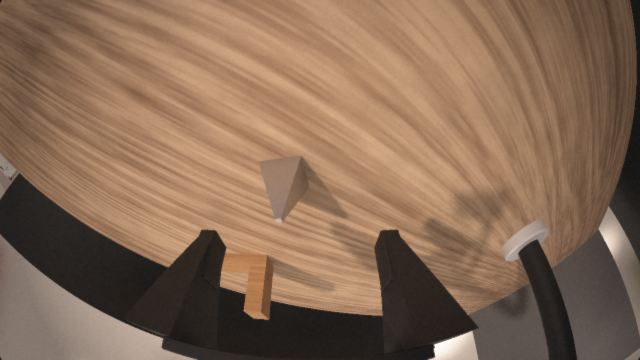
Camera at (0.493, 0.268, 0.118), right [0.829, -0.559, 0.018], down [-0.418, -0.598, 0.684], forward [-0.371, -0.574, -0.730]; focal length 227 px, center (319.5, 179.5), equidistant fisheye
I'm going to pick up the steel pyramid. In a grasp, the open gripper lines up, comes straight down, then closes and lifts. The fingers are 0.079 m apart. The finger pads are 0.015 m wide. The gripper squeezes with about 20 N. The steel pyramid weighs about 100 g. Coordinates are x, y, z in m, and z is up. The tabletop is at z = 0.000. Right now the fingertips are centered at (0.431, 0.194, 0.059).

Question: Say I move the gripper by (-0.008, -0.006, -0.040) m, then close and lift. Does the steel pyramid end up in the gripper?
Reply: Yes

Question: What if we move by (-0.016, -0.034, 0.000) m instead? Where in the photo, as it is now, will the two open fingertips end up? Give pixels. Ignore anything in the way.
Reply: (250, 270) and (373, 269)

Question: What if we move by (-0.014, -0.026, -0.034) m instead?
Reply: (251, 220) and (364, 220)

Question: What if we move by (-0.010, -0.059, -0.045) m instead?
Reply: (286, 229) and (383, 227)

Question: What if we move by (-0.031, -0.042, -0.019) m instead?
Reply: (249, 255) and (356, 255)

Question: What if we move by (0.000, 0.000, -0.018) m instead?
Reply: (229, 213) and (371, 212)

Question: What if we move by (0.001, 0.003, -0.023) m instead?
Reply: (228, 202) and (369, 201)

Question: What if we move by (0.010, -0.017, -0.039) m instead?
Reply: (268, 196) and (390, 194)
